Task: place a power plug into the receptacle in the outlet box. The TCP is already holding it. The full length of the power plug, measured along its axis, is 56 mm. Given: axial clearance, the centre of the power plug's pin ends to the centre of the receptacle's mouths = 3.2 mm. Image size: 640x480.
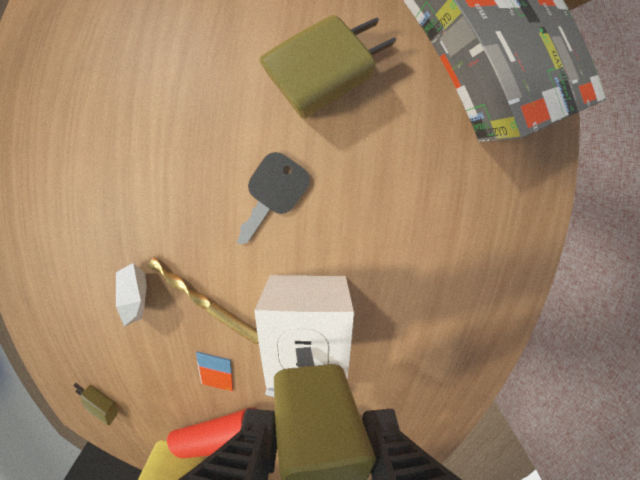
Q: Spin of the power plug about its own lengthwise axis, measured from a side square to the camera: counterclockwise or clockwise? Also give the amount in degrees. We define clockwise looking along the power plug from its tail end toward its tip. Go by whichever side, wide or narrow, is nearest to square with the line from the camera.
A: clockwise, 5 deg
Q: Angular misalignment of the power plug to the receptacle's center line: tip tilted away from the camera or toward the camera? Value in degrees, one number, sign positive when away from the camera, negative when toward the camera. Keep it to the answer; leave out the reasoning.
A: -1
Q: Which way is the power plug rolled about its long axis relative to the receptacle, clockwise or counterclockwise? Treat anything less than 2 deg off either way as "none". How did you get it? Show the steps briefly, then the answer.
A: Across its tip, its midline runs from (295, 359) to (310, 358)
Matched to the receptacle, that would run from (295, 359) to (310, 358)
So it's rolled about 0°
=> none
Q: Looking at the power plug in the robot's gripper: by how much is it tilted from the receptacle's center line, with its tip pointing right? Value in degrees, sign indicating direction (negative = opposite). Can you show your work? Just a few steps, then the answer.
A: Tip at (303, 359)
50 mm back along its center line: (324, 467)
If it were straight, that would be at (295, 467)
The difference has a component of 29.9 px right
At about 3.55 px/mm, that's 29.9 / 3.55 = 8.4 mm
Its tail end leans asin(8.4 / 50) = 10° that way, so its tip points left
=> -10
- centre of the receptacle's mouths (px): (303, 353)
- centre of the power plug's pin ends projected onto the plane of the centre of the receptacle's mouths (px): (303, 354)
